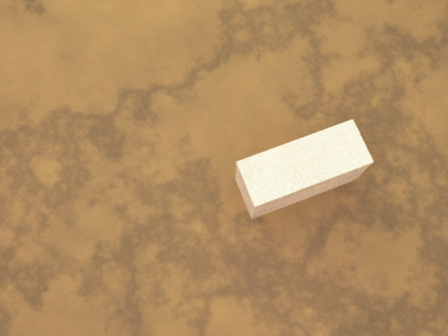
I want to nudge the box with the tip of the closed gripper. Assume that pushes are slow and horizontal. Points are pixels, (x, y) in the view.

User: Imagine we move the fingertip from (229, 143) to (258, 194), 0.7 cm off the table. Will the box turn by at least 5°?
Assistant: Yes.
